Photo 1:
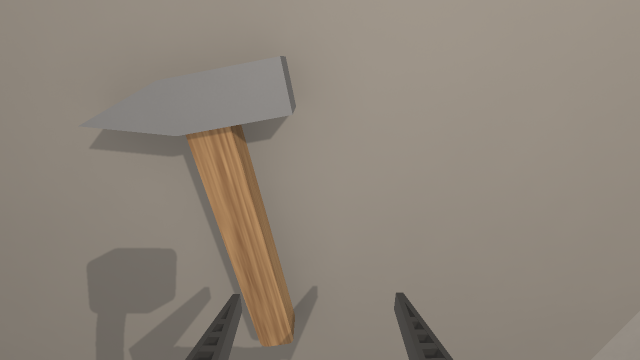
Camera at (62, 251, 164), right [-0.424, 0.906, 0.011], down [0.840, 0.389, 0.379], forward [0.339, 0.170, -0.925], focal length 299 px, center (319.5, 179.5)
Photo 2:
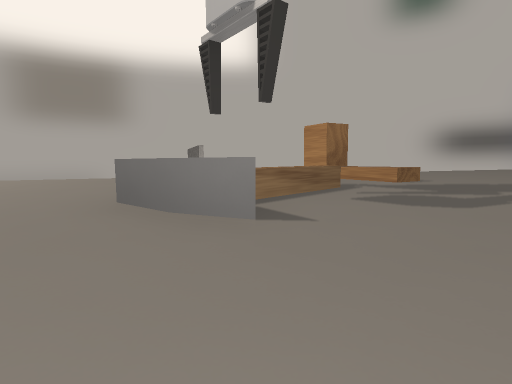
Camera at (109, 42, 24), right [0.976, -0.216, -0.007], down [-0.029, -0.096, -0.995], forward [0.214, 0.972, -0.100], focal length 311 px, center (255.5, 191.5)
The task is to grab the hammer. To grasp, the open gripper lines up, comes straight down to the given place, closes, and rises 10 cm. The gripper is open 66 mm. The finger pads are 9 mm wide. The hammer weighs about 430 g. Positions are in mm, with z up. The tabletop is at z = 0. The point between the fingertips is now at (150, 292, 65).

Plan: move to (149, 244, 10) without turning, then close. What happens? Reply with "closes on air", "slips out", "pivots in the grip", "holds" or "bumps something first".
pivots in the grip

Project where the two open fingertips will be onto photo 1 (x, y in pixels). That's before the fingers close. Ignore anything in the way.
(183, 200) and (298, 199)

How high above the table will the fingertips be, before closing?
10 mm

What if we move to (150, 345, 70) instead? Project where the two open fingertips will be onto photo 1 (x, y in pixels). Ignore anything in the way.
(351, 347) and (499, 346)

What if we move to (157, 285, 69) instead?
(216, 317) and (373, 315)
